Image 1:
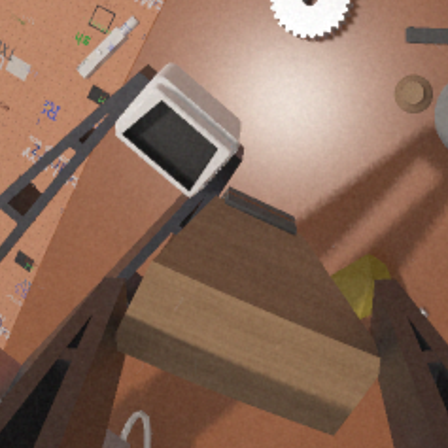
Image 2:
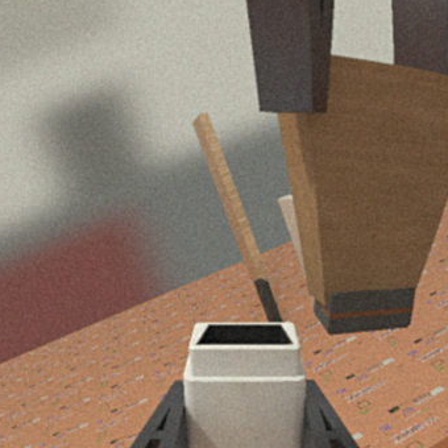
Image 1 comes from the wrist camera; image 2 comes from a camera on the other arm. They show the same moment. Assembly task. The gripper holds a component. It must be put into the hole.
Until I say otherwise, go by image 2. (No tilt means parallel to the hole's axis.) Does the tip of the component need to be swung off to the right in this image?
Yes.
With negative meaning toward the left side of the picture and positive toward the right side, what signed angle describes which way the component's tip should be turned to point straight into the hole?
+2°
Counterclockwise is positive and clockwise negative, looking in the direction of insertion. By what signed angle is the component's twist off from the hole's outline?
+15°
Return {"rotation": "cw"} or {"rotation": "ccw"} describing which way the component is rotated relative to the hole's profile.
{"rotation": "ccw"}
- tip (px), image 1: (250, 221)
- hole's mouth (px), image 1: (172, 144)
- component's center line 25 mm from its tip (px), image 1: (250, 272)
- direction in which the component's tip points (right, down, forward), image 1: [0.02, -0.28, 0.96]
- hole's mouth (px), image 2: (244, 333)
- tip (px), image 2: (357, 321)
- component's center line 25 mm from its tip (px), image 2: (369, 208)
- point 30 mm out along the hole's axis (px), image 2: (244, 197)
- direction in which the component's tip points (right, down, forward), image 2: [-0.03, 0.96, 0.29]
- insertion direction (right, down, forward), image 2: [0.01, 0.96, 0.27]
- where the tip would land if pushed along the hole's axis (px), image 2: (356, 334)
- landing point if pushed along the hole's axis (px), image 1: (250, 217)
